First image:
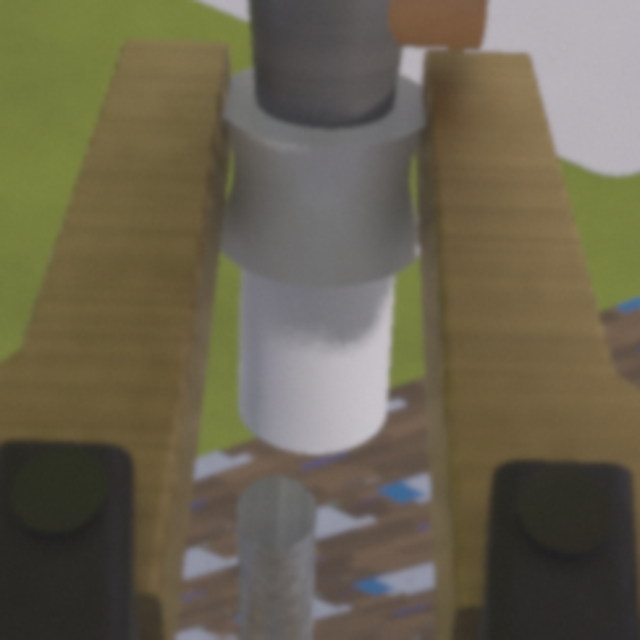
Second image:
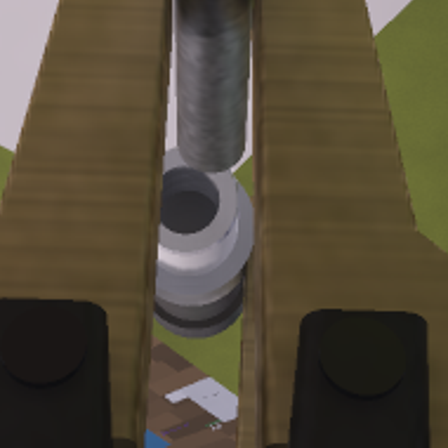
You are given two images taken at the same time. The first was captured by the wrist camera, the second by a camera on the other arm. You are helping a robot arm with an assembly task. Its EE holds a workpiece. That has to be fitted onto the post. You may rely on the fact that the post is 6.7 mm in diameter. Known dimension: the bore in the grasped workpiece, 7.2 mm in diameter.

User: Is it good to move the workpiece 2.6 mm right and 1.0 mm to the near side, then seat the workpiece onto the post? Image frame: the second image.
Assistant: Not yet. Swing the workpiece's rear end 18° to the near side, pivoting on its leading end. Then make that move, and guide it straight on.
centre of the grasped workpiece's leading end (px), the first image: [312, 408]
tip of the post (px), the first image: [276, 511]
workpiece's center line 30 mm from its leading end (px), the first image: [326, 48]
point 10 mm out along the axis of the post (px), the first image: [277, 439]
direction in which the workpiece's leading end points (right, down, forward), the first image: [-0.03, 0.94, 0.34]
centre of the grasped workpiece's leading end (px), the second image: [185, 199]
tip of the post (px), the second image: [211, 142]
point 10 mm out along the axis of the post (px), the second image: [210, 193]
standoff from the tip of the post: 13.0 mm
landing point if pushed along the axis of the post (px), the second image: [185, 133]
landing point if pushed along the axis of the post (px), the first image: [309, 504]

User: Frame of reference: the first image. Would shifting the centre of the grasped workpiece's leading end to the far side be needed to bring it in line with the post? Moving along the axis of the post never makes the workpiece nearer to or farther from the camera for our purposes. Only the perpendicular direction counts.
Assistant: no
